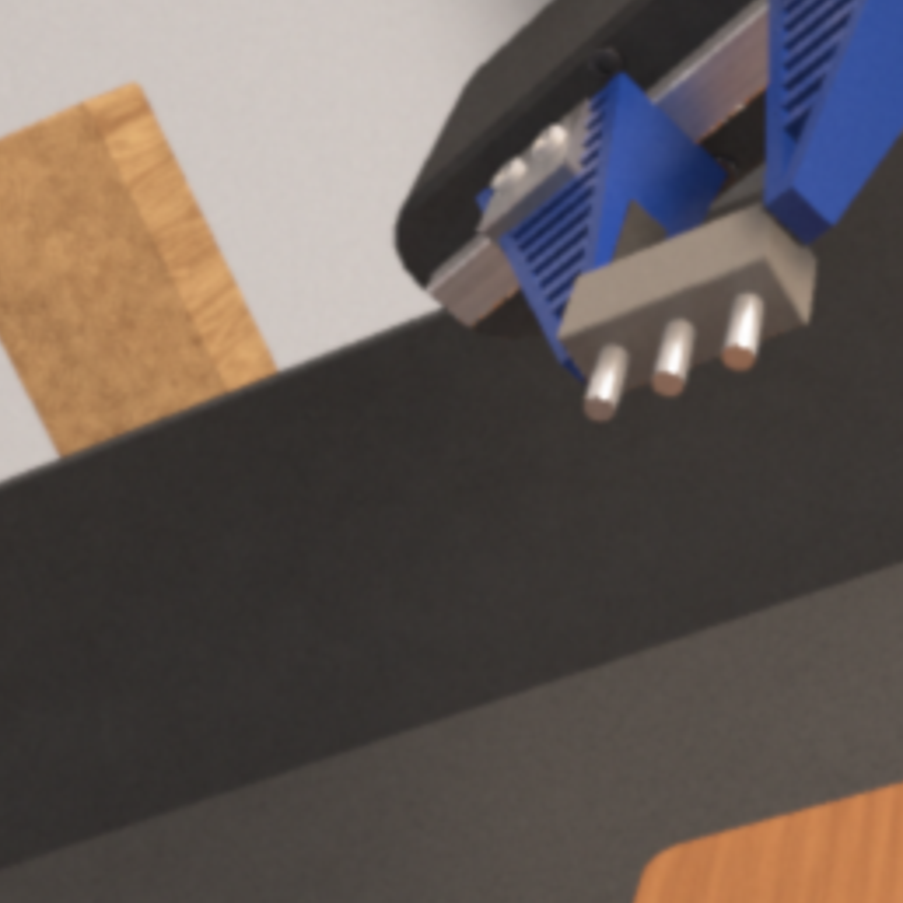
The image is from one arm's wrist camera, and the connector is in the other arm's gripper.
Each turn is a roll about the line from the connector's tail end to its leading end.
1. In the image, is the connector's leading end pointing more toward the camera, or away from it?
Toward
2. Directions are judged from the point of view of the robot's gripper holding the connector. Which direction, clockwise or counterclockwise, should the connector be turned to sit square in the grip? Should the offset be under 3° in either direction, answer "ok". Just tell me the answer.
Clockwise
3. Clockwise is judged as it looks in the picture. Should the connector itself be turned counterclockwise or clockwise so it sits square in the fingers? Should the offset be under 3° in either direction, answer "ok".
Counterclockwise
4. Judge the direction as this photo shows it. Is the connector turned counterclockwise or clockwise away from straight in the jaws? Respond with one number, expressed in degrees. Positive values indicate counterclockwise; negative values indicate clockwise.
-16
